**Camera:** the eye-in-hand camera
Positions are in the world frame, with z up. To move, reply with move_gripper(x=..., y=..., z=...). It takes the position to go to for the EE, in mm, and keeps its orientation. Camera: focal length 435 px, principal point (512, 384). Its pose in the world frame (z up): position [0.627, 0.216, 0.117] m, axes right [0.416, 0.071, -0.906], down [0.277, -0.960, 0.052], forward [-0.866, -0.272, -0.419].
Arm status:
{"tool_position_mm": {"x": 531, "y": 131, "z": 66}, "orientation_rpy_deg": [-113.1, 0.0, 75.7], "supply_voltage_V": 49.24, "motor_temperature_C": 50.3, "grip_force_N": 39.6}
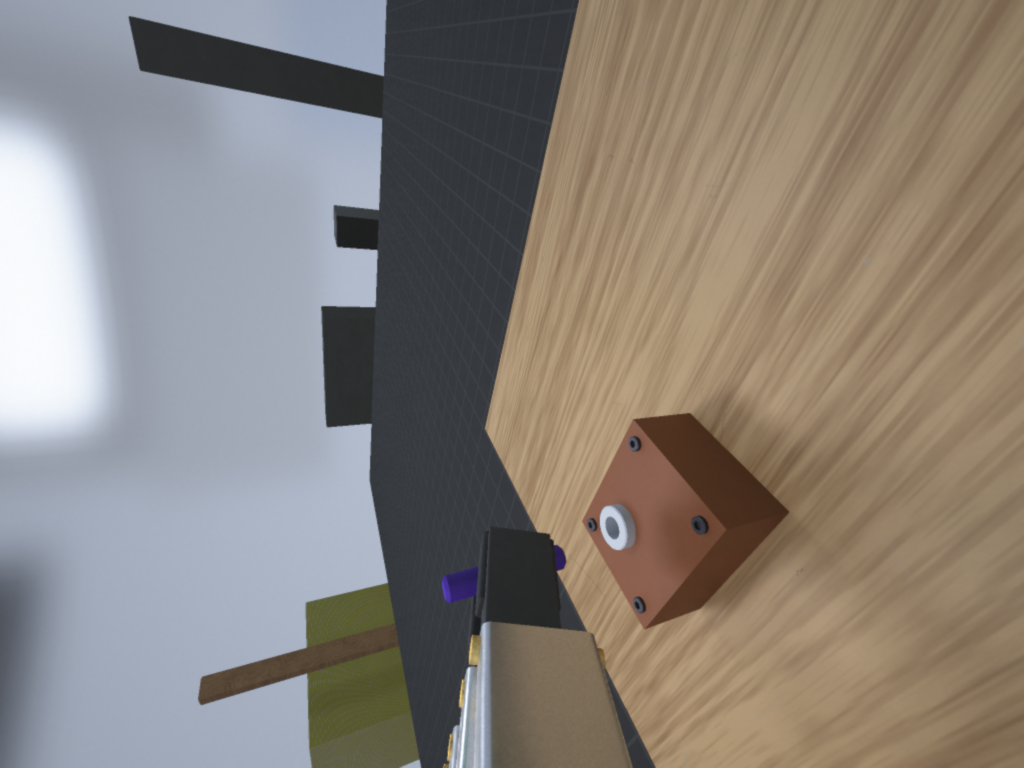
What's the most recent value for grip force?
39.6 N

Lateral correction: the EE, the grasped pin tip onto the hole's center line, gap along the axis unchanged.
move_gripper(x=525, y=132, z=66)

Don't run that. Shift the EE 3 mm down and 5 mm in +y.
move_gripper(x=531, y=136, z=63)
